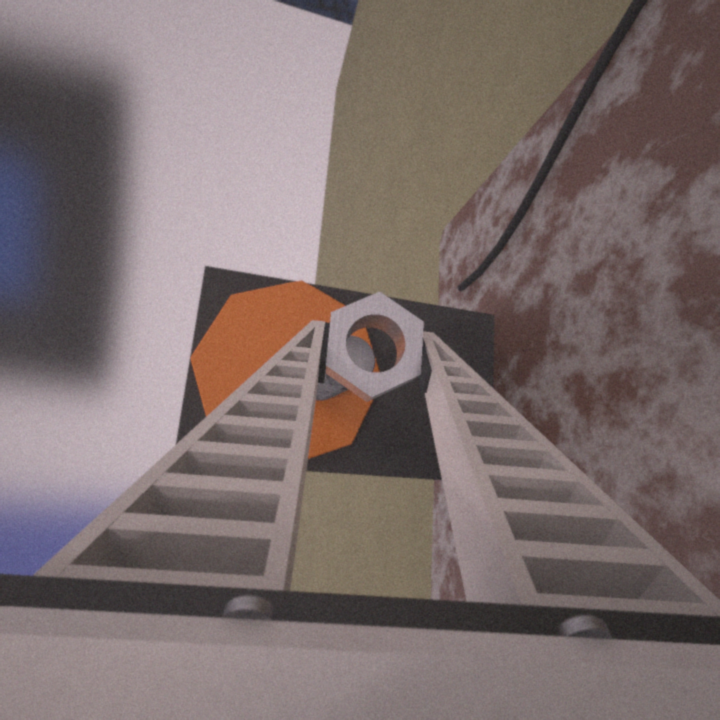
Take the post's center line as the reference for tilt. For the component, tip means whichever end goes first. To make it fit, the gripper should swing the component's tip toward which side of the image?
Left

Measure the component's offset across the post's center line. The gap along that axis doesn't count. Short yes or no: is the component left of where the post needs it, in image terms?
No

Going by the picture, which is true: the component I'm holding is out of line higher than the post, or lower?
higher
